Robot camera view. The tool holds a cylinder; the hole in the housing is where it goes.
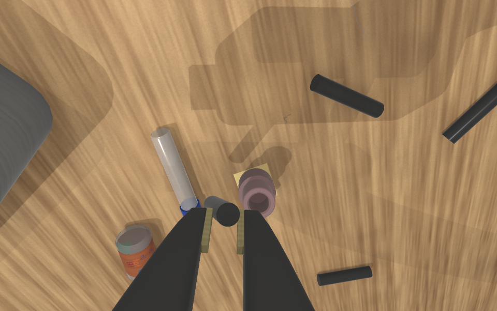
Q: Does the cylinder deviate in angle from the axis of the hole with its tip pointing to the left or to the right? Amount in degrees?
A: 11.9° left
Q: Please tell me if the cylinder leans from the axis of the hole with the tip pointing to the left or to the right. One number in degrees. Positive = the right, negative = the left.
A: -11.9
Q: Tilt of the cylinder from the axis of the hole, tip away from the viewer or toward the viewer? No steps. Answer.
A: Away
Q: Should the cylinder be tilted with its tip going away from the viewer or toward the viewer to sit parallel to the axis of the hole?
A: Toward
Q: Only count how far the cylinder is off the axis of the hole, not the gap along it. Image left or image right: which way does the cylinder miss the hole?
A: Image left
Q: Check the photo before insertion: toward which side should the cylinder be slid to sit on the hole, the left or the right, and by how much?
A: The right, 22.9 mm
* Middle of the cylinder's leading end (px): (212, 204)
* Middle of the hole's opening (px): (259, 203)
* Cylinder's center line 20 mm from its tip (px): (219, 208)
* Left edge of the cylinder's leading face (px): (203, 204)
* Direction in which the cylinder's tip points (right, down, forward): [-0.24, 0.06, 0.97]
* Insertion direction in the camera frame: [-0.03, -0.20, 0.98]
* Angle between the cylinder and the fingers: 32.8°
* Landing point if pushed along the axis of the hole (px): (212, 203)
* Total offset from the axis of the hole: 22.9 mm
